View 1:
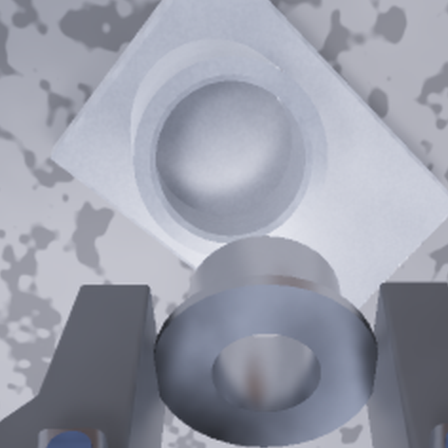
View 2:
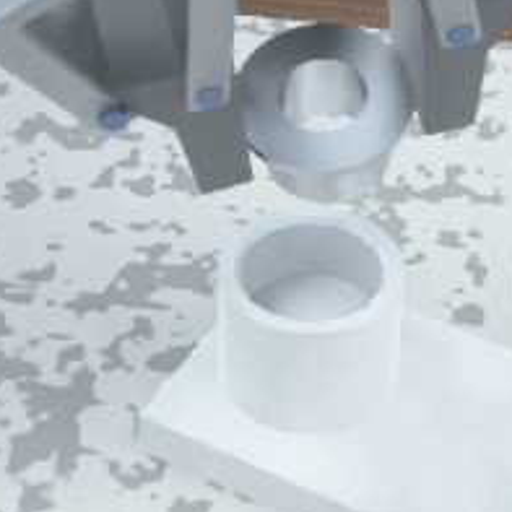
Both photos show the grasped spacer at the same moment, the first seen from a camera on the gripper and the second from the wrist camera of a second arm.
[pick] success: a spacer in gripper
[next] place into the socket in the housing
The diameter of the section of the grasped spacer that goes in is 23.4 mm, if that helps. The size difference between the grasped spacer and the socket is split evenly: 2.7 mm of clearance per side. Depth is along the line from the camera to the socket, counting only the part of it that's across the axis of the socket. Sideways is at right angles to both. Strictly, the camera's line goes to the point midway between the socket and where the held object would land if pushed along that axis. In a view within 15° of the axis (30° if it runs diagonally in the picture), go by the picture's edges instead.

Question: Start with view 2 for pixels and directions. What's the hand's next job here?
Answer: Swing the spacer's tail end 4 degrees right and 17 degrees away from the camera, pivoting on its leading end. Move the spacer 2.3 mm left and 10.8 mm away from the camera. Then guide it straight in.
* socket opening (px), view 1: [232, 164]
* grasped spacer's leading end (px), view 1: [264, 300]
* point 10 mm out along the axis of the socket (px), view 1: [240, 177]
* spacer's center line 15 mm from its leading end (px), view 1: [266, 368]
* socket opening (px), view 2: [311, 267]
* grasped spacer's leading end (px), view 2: [328, 148]
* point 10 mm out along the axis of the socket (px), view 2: [312, 229]
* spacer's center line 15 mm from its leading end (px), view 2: [323, 99]
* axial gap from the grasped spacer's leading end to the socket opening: 39.1 mm
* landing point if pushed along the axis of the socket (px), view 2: [322, 305]
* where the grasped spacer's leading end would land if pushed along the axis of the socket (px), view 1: [231, 221]
